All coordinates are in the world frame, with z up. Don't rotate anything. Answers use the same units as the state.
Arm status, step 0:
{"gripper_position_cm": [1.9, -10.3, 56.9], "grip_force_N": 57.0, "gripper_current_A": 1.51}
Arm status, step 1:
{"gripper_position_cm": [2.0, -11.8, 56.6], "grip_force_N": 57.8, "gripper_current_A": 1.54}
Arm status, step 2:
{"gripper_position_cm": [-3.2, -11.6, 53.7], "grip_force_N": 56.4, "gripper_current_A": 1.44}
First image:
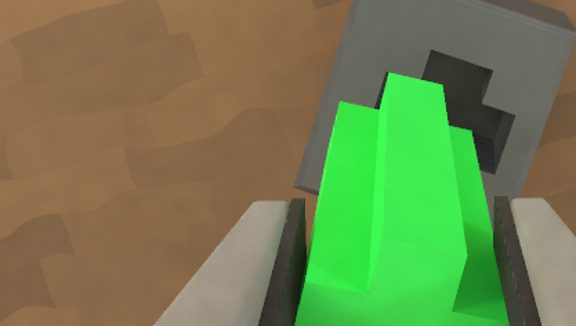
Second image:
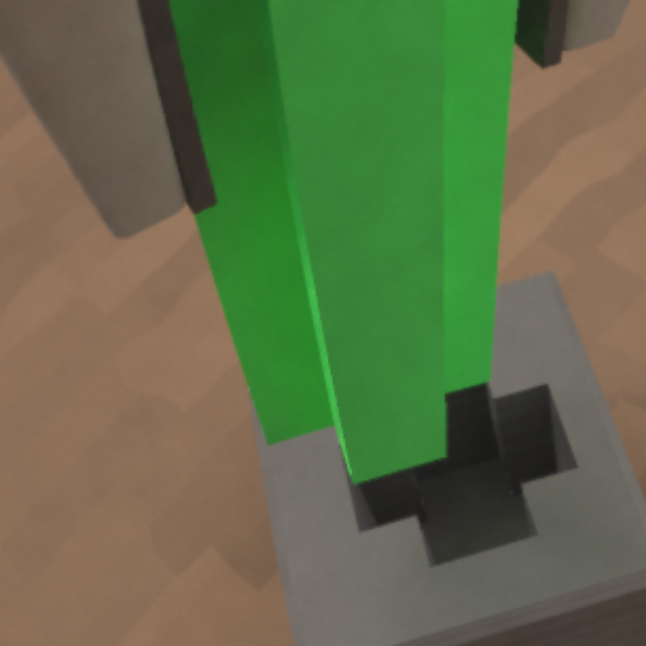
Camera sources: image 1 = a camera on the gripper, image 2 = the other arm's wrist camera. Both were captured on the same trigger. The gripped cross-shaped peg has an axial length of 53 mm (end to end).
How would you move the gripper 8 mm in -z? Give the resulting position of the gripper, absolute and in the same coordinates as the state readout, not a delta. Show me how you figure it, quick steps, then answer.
Now at [-3.2, -11.6, 53.7]
Move by [0.0, 0.0, -0.8]
x: -3.2 + 0.0 = -3.2
y: -11.6 + 0.0 = -11.6
z: 53.7 - 0.8 = 52.9
So: [-3.2, -11.6, 52.9]
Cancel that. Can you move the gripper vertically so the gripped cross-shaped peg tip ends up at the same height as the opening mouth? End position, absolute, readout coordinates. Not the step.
[-3.2, -11.6, 51.8]
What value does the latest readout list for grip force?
56.4 N
